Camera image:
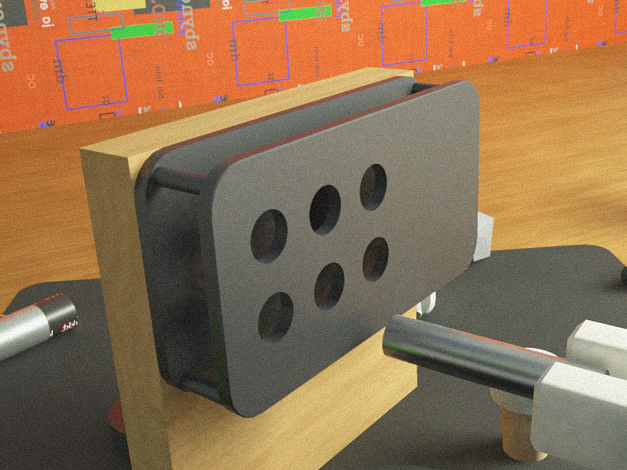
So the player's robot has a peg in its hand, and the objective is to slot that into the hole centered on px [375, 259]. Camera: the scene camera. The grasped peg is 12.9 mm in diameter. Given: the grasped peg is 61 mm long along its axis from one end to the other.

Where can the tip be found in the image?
[392, 335]

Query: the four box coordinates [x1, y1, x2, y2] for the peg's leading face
[382, 314, 402, 356]

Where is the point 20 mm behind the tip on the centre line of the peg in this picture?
[454, 352]

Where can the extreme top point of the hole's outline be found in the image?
[381, 237]

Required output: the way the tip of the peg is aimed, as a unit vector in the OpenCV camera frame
[-0.83, -0.18, 0.52]

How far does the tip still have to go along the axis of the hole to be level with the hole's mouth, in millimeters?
7 mm

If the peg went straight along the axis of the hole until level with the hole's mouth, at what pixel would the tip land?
[373, 329]

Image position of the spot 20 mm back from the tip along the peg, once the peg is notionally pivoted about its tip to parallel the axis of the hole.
[451, 353]

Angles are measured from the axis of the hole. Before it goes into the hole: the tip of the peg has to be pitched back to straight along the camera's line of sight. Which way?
Away from the lens

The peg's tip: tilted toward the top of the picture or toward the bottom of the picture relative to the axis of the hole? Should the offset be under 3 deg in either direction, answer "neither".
neither

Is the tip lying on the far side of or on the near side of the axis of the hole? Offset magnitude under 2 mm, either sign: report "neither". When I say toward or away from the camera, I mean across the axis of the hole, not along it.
far side

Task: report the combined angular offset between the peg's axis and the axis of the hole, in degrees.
5
